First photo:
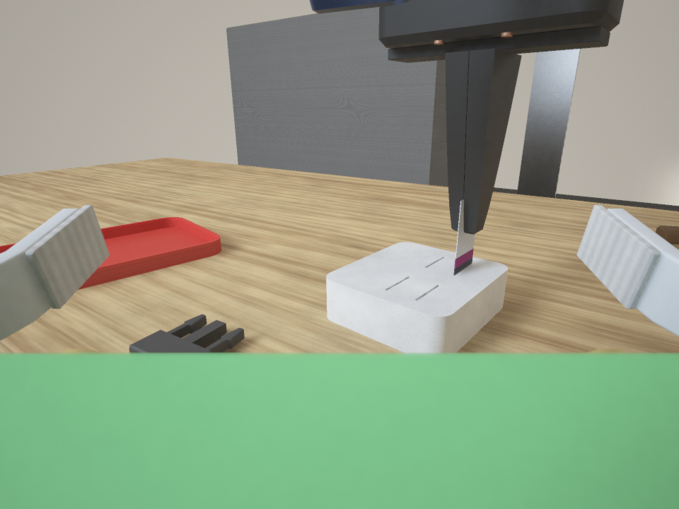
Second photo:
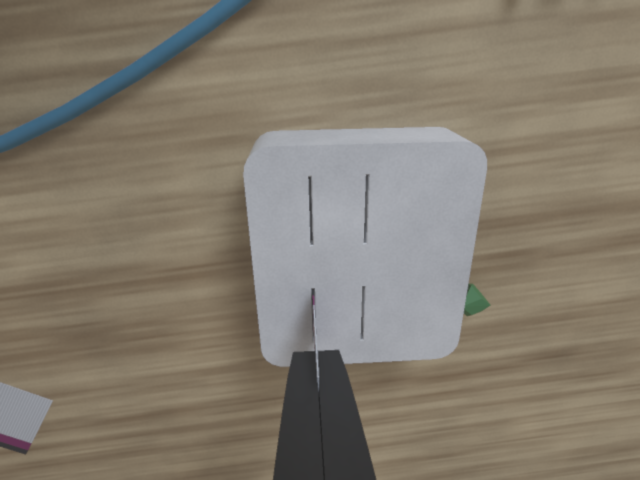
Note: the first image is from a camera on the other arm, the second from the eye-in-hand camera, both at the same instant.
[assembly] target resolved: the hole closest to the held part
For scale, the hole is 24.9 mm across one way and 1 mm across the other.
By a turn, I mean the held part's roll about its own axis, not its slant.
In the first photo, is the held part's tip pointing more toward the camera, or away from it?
Away
